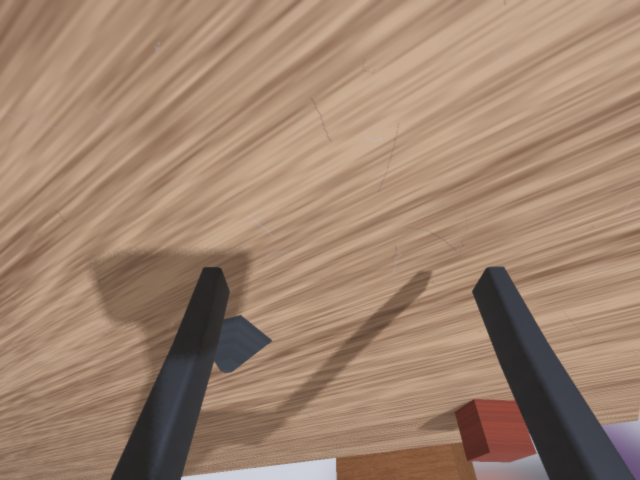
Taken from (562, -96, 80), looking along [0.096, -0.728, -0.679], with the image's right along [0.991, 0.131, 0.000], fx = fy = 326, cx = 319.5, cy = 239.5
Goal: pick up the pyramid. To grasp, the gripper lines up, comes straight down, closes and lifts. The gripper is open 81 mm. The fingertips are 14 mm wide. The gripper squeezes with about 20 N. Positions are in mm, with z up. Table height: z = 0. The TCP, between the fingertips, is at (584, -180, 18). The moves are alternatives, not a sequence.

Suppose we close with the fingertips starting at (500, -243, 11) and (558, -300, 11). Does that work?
No

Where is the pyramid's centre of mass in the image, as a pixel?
(231, 344)

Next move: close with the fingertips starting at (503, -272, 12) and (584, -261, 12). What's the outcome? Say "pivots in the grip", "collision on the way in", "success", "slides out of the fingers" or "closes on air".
slides out of the fingers
